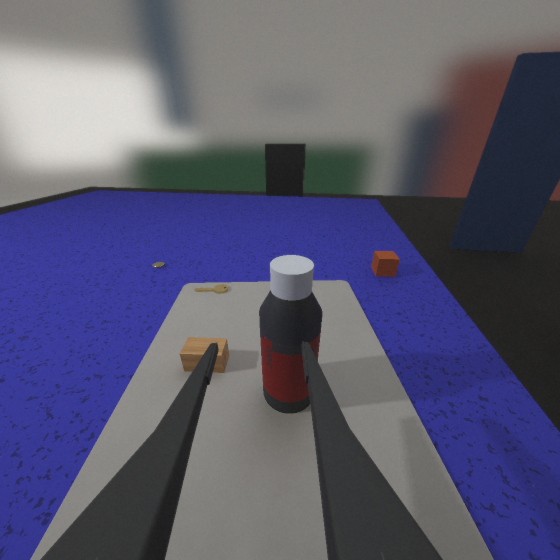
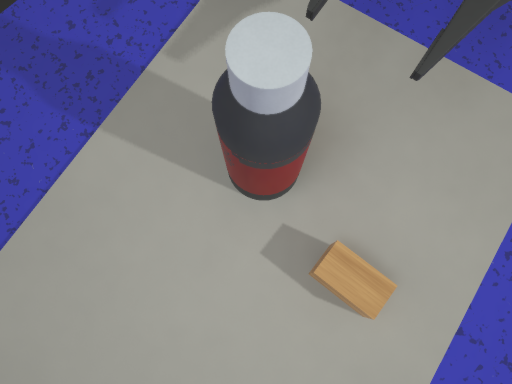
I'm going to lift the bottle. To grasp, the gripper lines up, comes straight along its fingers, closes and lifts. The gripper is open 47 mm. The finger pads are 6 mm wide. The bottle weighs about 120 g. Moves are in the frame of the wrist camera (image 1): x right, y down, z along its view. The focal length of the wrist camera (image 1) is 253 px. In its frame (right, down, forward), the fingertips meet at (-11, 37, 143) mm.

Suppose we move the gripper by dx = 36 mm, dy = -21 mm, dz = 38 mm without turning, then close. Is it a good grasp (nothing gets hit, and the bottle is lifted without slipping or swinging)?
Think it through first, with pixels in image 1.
Open fingertips: (281, 302) and (347, 301)
Their height above the table: 92 mm
Way in: a finger hits the bottle at (281, 326).
Answer: No.

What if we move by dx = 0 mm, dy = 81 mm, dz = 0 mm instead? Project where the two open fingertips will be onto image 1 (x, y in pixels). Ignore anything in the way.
(218, 489) and (301, 487)

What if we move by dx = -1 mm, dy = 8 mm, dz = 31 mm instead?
(227, 345) and (296, 344)
